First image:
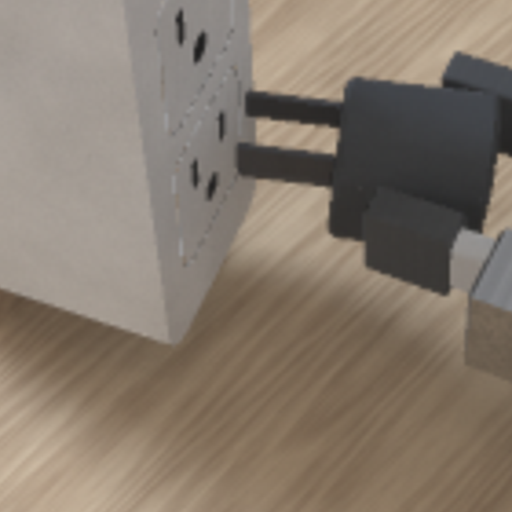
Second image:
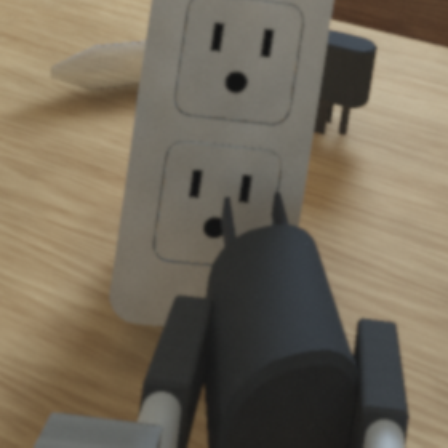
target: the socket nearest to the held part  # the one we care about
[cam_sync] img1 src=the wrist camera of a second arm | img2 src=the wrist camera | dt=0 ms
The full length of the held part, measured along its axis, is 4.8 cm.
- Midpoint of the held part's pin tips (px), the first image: (240, 145)
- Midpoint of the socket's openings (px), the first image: (210, 167)
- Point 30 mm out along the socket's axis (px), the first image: (359, 211)
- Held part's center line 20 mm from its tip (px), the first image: (343, 158)
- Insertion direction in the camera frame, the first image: [-0.92, -0.30, 0.26]
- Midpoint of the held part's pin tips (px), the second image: (248, 223)
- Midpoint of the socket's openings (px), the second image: (217, 205)
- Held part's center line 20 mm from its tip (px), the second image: (261, 295)
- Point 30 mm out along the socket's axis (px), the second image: (194, 309)
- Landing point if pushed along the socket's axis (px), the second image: (249, 216)
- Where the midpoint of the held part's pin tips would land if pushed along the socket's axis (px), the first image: (227, 141)

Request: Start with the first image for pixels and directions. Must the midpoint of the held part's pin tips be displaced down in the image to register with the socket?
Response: Yes

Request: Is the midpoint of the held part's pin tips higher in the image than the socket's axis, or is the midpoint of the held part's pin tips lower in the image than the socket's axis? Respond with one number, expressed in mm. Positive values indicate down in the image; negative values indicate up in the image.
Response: -6

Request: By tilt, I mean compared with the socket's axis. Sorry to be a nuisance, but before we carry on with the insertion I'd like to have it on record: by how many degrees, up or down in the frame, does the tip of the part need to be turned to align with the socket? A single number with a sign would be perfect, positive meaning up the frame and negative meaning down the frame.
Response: +9.2°

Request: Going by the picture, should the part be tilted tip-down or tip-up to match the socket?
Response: tip-up

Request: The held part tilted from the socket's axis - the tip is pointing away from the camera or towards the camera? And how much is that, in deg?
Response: 11.7 degrees towards

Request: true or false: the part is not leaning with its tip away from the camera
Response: true

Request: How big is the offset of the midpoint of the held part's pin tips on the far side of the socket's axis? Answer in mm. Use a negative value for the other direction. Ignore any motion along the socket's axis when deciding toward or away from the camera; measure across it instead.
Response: 7

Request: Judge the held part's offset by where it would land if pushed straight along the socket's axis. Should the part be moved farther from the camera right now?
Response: No

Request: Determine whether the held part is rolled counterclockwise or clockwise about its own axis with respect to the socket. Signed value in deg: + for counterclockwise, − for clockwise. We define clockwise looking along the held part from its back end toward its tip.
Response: 1.2

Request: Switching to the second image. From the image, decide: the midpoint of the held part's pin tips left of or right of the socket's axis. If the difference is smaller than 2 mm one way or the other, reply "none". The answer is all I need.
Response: Right

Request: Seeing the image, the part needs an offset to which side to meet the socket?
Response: The left
